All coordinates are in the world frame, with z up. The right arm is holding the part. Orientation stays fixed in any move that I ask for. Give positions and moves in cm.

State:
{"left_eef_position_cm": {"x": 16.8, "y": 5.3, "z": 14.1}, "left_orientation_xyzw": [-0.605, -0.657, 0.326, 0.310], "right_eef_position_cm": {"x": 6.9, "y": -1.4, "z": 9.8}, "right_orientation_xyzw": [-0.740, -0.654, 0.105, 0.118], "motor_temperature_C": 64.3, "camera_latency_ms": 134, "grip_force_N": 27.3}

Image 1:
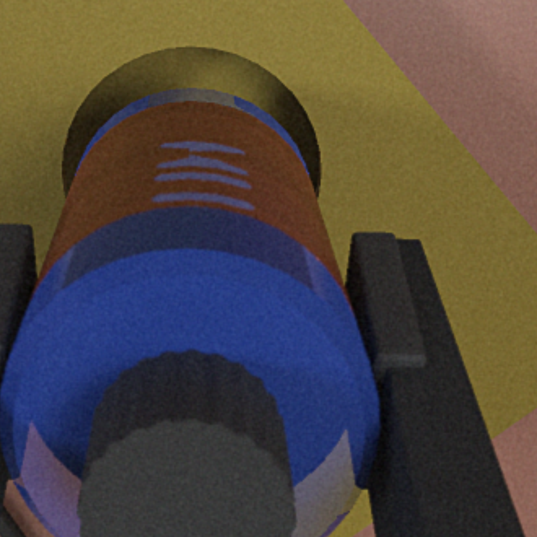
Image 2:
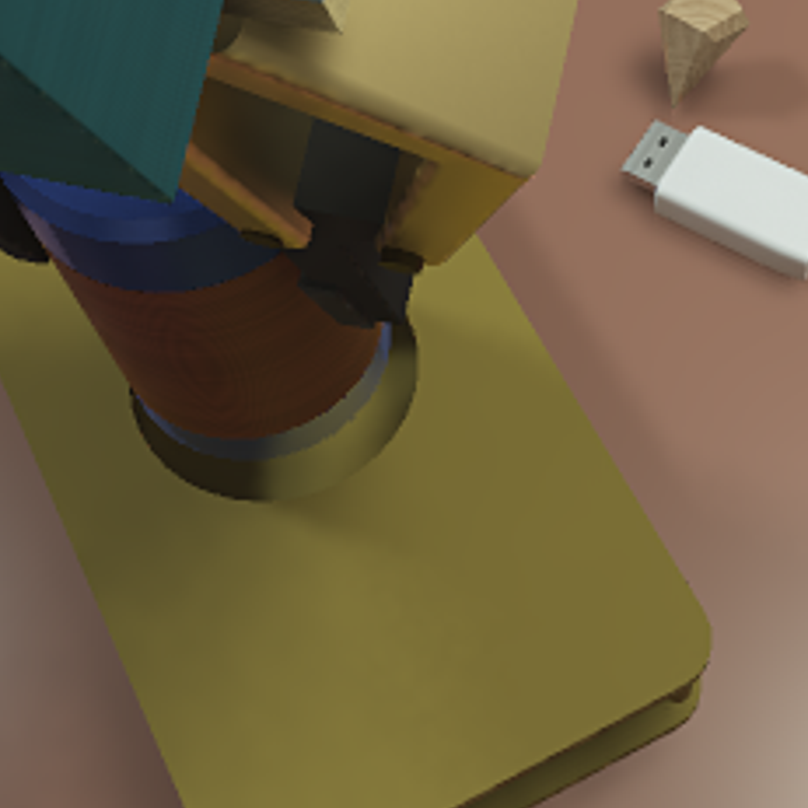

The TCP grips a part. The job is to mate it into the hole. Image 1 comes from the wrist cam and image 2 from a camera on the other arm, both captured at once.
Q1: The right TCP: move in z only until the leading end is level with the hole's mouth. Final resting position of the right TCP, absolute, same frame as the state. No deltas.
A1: {"x": 6.9, "y": -1.4, "z": 8.8}
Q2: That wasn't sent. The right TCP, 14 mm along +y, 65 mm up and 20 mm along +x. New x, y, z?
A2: {"x": 8.9, "y": 0.0, "z": 16.3}
